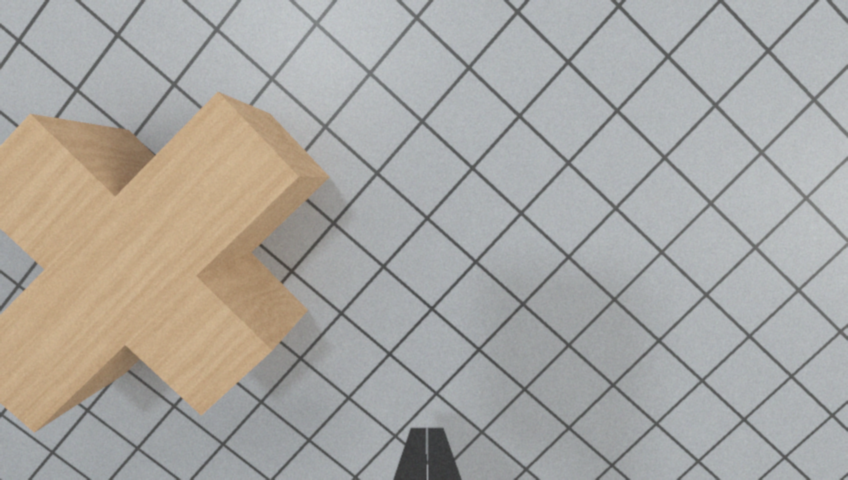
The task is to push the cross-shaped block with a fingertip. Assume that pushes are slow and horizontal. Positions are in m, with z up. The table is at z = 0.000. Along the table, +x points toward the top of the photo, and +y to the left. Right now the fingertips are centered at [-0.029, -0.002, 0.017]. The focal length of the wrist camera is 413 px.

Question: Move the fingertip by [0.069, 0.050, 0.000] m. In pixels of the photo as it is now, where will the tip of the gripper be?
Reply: [159, 115]

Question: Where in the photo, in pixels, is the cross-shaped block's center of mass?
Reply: [162, 259]

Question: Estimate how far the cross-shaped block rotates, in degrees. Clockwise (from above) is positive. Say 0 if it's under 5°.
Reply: -43

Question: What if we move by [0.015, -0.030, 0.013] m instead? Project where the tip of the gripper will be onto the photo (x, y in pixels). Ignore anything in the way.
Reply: [597, 423]

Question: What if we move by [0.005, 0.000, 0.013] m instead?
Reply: [427, 479]
